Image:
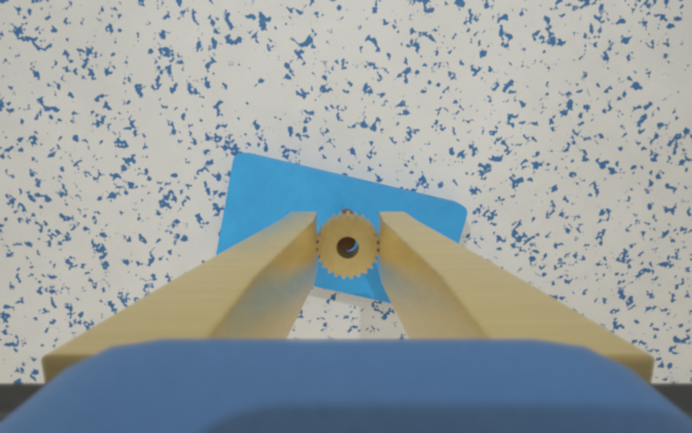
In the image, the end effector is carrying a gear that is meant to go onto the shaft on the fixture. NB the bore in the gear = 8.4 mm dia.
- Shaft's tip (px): [345, 241]
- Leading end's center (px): [347, 241]
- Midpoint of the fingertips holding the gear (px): [347, 241]
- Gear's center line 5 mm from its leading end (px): [347, 244]
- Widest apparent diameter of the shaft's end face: 19 px
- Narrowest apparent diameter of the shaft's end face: 19 px
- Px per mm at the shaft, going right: 2.5
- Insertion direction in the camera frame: [0.00, -0.19, 0.98]
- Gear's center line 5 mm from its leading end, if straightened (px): [347, 244]
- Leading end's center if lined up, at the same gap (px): [345, 241]
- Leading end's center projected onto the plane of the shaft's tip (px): [347, 240]

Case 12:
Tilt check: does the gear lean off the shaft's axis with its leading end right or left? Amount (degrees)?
0 degrees
